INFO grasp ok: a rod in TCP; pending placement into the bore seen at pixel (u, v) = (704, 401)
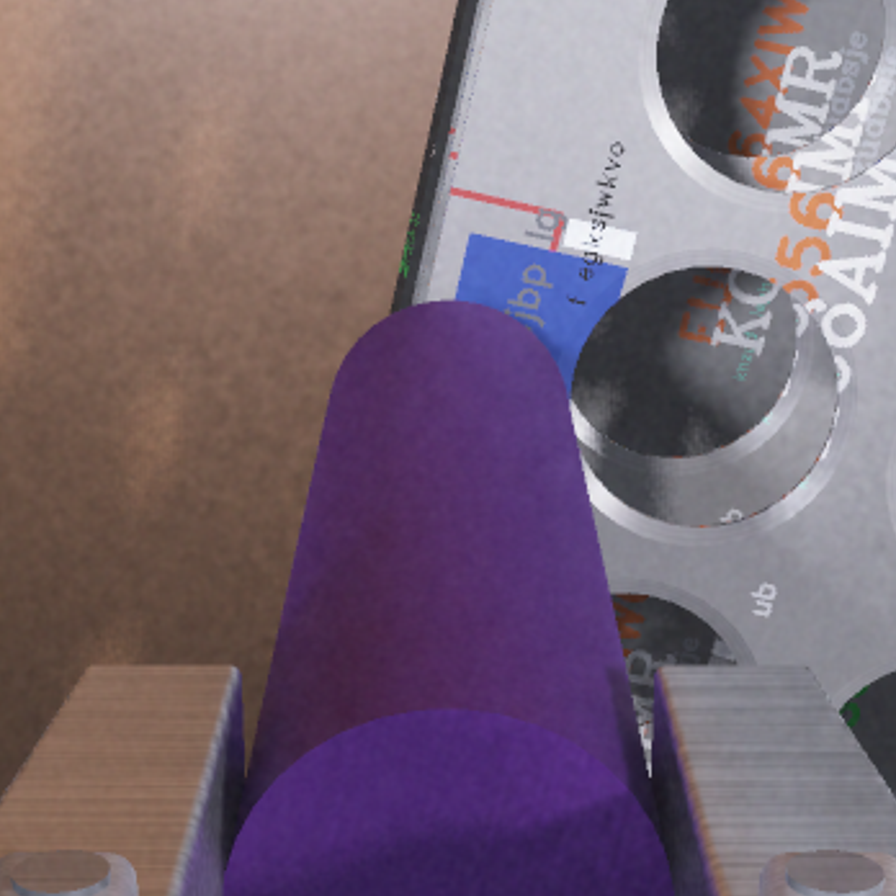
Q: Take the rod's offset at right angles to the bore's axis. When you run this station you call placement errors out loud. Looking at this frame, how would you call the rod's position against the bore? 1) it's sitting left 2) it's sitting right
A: 1
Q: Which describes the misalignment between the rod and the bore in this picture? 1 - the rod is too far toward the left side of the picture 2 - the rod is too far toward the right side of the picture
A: 1
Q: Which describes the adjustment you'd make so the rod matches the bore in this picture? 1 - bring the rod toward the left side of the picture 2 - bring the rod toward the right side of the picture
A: 2
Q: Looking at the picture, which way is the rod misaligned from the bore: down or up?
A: Down
